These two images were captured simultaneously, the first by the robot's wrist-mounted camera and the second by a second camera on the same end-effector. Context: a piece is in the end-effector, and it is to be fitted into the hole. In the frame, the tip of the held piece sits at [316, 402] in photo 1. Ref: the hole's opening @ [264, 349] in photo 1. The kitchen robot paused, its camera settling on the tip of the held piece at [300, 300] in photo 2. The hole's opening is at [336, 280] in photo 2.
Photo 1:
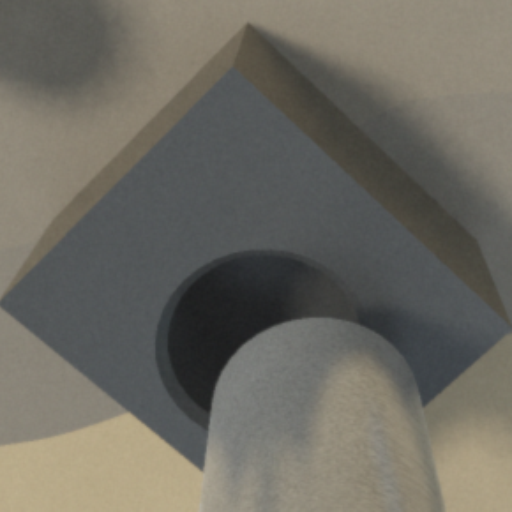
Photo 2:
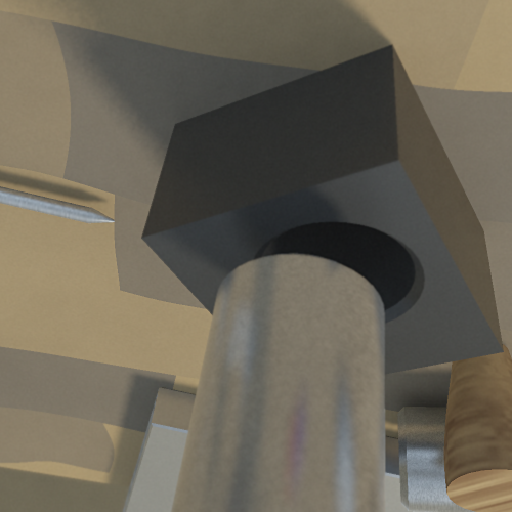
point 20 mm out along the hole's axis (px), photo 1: [256, 434]
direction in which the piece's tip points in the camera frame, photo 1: [-0.05, -0.27, 0.96]
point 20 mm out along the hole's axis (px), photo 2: [333, 381]
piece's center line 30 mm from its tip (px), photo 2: [281, 480]
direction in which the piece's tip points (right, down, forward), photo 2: [0.12, -0.65, 0.75]
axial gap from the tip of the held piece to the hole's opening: 9 mm
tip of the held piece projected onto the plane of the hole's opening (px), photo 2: [303, 259]
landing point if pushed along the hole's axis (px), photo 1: [315, 368]
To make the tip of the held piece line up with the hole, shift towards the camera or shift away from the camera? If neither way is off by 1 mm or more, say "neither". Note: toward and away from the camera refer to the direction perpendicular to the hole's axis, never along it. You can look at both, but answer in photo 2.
away
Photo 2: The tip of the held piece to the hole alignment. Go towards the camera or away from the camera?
away
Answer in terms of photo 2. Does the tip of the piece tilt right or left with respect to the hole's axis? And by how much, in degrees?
right, 1°
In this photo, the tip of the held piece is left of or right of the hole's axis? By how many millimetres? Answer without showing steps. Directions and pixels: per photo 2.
left, 6 mm
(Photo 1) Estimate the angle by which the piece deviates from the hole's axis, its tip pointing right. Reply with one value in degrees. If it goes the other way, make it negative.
-2
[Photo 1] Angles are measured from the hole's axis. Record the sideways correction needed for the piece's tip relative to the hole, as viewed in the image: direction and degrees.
Right, 2°
